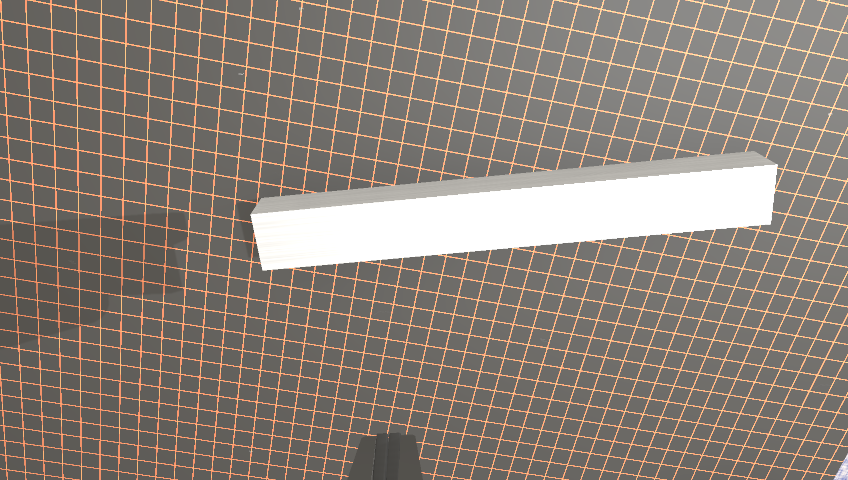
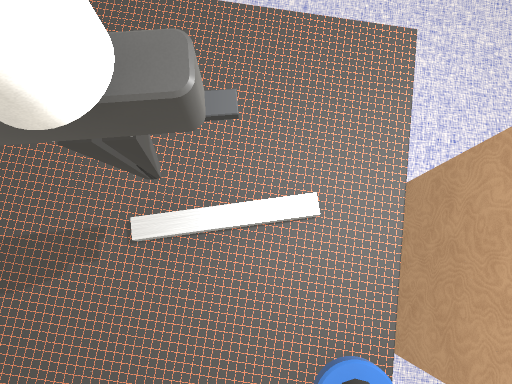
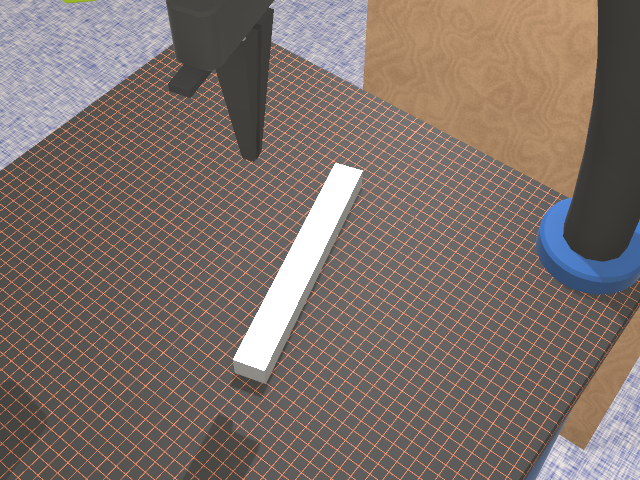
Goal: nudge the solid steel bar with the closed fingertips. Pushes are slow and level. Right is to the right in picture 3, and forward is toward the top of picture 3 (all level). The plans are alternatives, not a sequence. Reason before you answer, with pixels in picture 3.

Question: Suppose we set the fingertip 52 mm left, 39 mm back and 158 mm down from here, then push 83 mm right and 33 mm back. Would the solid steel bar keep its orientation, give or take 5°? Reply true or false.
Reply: Center of mass: [303, 264]
Path: [193, 336] to [302, 375]
Looking along the push, its line passes 97 mm right of the center of mass.
Pushing on the right turns it counterclockwise.
Answer: false

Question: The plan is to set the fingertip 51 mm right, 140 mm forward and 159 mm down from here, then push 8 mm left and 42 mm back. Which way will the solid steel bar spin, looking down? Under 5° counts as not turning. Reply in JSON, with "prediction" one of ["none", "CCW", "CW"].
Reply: Center of mass: [303, 264]
Path: [328, 163] to [319, 199]
The line of the push goes through the center of mass.
That leaves almost no lever to turn it.
Answer: {"prediction": "none"}

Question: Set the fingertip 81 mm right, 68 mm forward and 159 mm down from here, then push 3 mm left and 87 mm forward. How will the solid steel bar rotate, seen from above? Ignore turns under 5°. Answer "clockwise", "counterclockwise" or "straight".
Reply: Center of mass: [303, 264]
Path: [364, 227] to [358, 151]
Looking along the push, its line passes 52 mm right of the center of mass.
The fingertip meets that side 66° from head-on, so it slides along it, and the force ends up near the center of mass.
Answer: straight

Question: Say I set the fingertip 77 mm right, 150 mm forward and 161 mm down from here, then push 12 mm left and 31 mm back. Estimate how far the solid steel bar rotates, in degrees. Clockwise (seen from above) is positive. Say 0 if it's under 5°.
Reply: Center of mass: [303, 264]
Path: [357, 156] to [344, 183]
The line of the push goes through the center of mass.
That leaves almost no lever to turn it.
Answer: 0
